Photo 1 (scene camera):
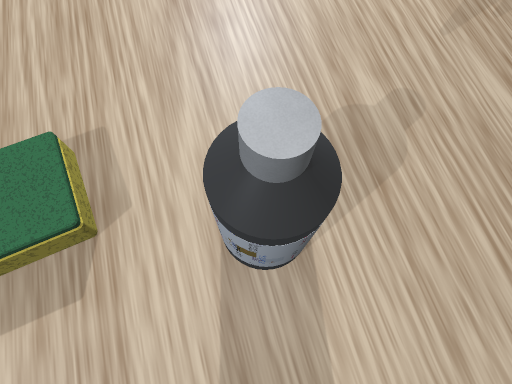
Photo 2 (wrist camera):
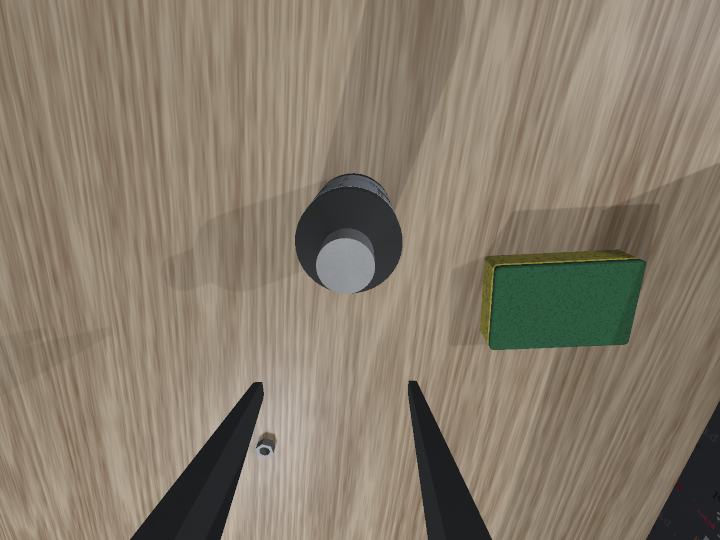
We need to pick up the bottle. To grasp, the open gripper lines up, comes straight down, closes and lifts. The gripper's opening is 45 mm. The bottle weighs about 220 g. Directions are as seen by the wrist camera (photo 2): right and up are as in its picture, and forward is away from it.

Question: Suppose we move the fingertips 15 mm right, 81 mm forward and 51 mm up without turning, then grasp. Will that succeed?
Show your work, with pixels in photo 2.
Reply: Open fingertips: [330, 242] and [415, 241]
Their height above the table: 105 mm
Way in: a finger hits the bottle at [326, 261].
Answer: No.

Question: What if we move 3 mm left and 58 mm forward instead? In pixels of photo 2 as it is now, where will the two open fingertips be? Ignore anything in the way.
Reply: [289, 348] and [385, 347]

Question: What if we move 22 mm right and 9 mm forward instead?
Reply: [337, 379] and [471, 378]

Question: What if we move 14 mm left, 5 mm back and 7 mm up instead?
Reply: [212, 369] and [364, 367]

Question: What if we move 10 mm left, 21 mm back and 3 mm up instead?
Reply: [200, 401] and [378, 399]
